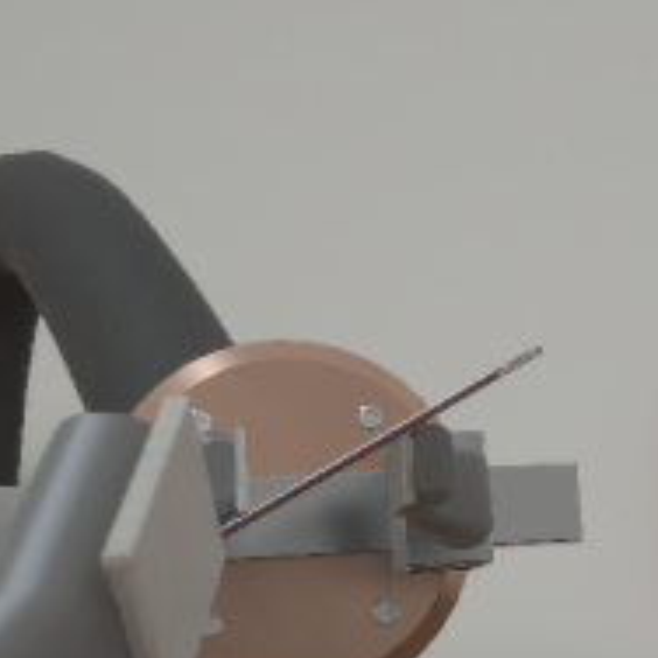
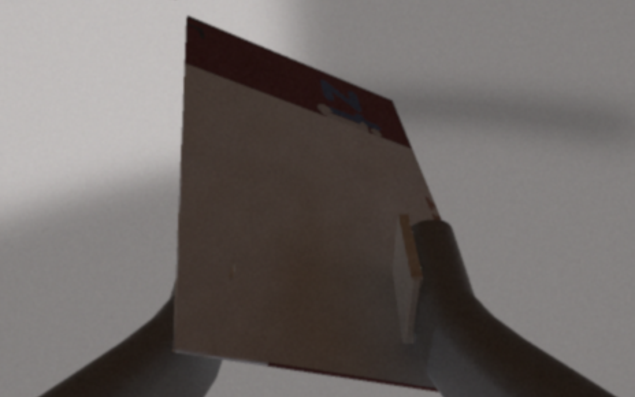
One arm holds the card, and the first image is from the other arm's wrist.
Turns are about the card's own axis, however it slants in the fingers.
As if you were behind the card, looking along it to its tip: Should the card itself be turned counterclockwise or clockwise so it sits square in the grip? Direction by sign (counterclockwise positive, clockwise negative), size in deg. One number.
28
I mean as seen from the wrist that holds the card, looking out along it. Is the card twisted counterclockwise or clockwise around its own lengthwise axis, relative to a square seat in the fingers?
clockwise
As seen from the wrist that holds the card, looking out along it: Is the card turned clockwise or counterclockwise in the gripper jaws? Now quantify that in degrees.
28° clockwise
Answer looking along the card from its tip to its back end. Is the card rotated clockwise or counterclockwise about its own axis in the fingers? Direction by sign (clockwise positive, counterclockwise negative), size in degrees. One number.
-28
